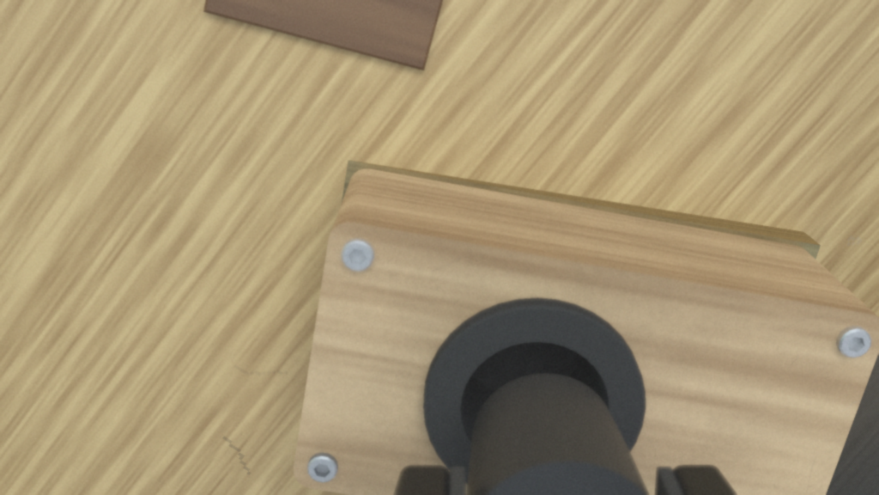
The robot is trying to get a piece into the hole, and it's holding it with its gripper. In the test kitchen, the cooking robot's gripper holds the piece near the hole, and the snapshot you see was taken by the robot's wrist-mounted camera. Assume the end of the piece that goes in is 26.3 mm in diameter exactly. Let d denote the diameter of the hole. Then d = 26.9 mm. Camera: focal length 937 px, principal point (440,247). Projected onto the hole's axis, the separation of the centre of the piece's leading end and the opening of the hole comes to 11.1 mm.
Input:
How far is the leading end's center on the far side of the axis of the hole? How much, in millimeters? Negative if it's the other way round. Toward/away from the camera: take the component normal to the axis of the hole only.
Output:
-1

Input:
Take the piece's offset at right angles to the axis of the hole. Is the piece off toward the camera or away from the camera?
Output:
toward the camera

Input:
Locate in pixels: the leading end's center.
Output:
(543,437)

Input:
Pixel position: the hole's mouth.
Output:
(534,409)

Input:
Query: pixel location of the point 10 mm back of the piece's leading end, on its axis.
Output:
(549,469)

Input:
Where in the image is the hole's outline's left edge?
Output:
(461,421)

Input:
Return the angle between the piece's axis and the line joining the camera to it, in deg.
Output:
31

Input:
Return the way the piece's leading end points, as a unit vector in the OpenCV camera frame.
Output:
[0.01, -0.33, 0.94]

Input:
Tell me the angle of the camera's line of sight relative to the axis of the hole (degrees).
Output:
29

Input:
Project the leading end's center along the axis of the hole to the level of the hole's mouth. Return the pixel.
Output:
(537,405)
